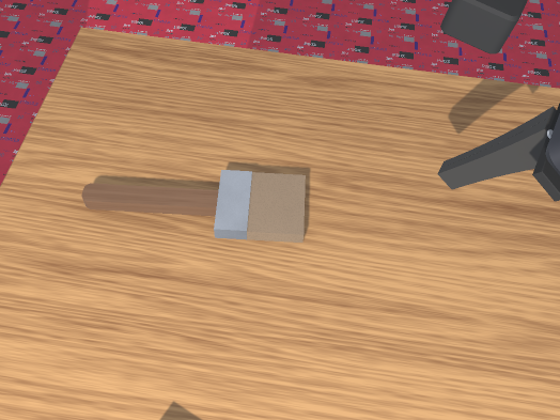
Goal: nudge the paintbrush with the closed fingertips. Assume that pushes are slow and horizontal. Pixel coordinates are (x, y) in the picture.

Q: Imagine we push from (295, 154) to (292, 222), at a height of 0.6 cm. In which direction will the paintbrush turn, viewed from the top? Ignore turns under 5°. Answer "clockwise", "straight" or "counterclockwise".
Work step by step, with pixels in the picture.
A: In the picture, it goes mostly down.
The center of mass is at (222, 203).
The push's line passes right of the center of mass.
Pushing down, right of the center of mass, turns it clockwise.
Answer: clockwise
